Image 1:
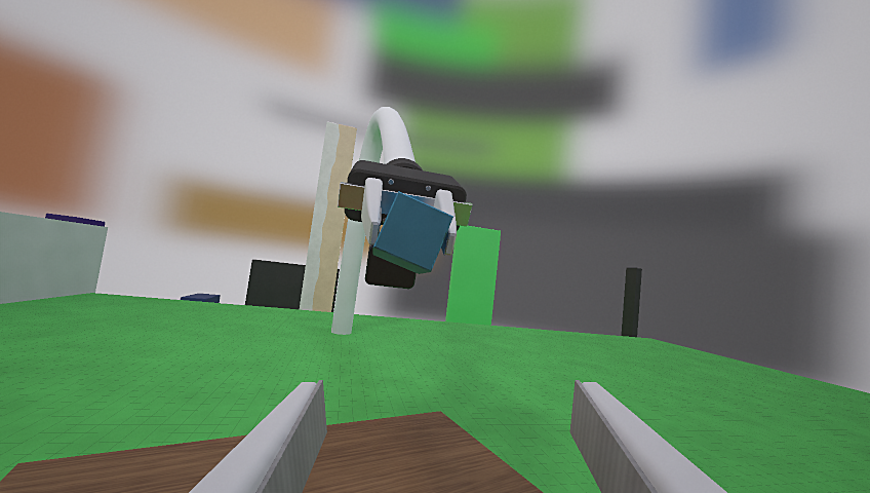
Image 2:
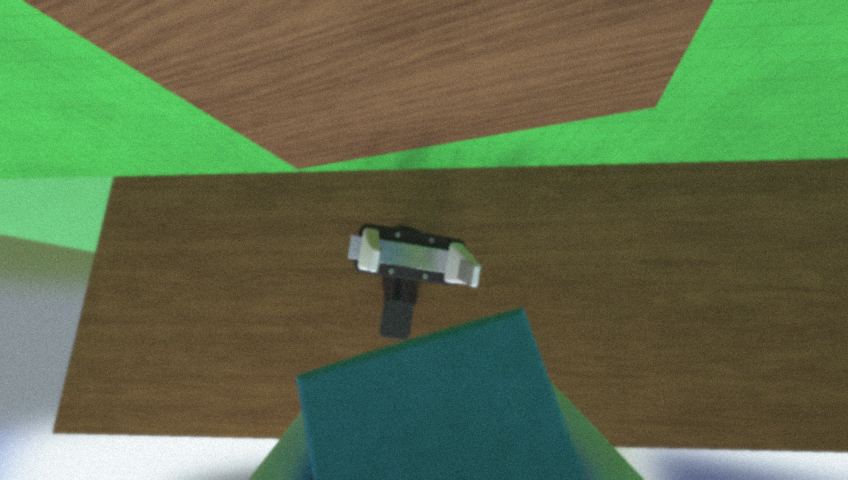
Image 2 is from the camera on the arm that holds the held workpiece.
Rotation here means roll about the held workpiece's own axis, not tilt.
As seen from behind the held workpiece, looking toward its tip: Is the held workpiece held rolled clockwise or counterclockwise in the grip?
counterclockwise
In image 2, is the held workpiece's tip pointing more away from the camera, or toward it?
away
